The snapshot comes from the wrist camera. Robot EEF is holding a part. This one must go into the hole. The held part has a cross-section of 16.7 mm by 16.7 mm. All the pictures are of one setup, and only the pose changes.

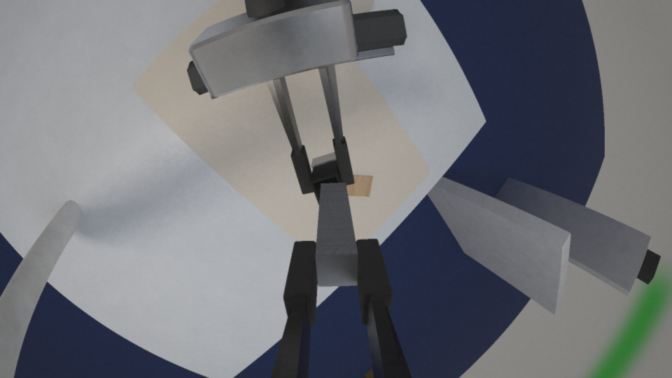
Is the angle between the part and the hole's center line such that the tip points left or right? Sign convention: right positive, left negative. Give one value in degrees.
0
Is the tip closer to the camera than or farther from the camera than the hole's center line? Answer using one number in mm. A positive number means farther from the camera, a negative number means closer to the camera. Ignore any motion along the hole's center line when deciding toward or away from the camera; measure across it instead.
-1.0
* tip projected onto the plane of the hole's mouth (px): [333, 189]

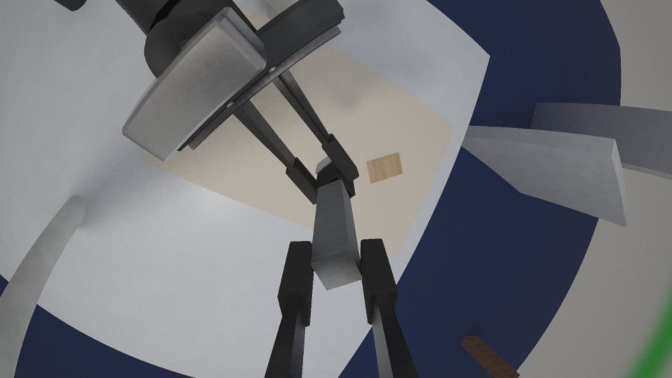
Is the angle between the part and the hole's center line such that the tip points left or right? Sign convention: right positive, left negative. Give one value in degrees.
-2
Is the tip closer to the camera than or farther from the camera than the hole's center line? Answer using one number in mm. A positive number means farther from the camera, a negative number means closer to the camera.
0.0
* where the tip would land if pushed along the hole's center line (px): [334, 193]

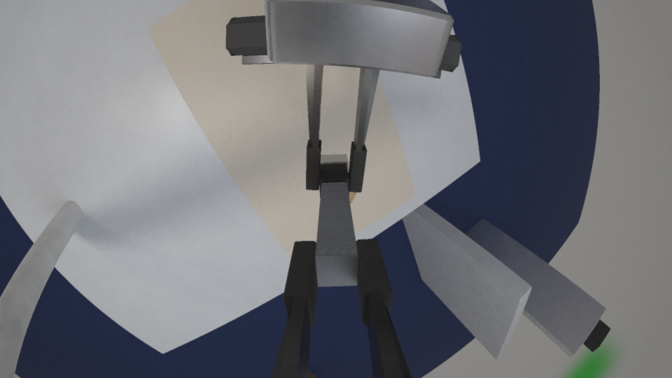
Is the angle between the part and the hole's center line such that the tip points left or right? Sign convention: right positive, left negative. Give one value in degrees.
0
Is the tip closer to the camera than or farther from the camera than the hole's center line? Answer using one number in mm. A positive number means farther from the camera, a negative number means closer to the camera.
0.0
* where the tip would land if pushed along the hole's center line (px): [334, 192]

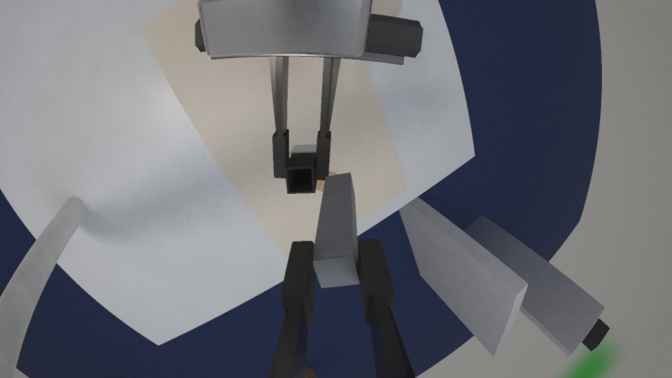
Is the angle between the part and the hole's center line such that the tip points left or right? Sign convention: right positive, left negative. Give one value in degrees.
+2
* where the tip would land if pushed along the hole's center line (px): [340, 181]

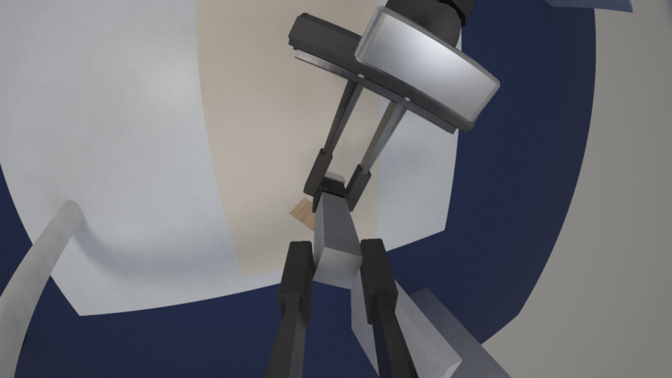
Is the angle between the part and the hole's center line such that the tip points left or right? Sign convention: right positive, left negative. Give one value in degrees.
0
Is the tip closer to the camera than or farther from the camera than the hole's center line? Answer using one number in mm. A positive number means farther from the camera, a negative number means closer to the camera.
+0.1
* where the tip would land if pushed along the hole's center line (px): [329, 203]

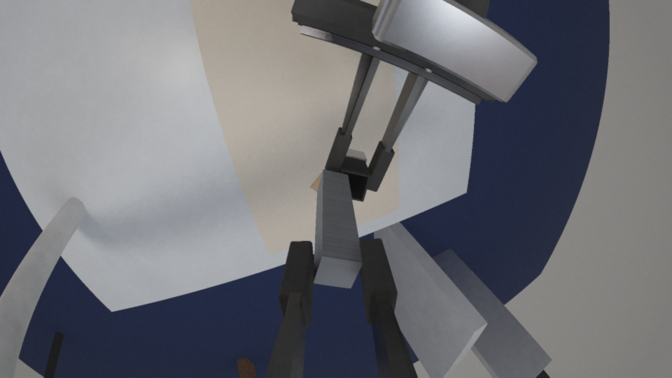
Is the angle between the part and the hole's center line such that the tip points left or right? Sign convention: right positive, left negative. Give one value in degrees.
0
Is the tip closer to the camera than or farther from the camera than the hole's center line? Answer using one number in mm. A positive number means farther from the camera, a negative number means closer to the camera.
-4.4
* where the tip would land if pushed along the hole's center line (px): [332, 182]

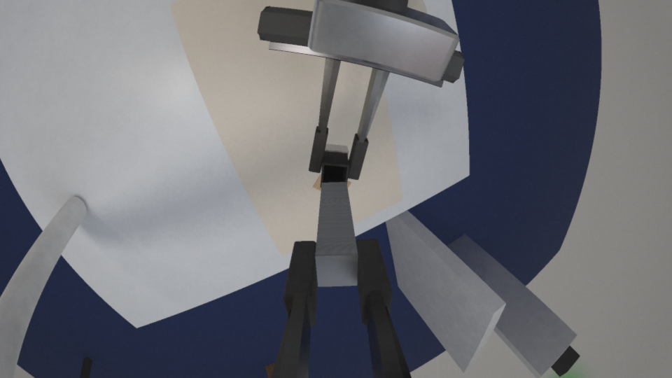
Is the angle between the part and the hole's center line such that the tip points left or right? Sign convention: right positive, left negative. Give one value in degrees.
0
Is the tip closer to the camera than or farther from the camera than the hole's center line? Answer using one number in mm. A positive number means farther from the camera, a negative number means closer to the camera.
+4.4
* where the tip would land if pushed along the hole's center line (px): [334, 182]

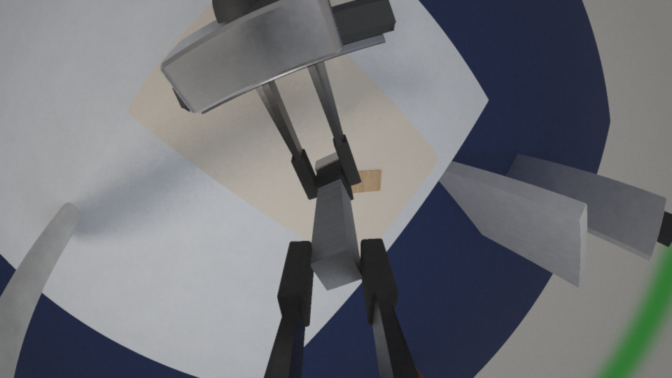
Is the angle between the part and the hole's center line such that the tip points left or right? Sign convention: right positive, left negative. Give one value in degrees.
0
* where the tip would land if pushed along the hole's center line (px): [334, 193]
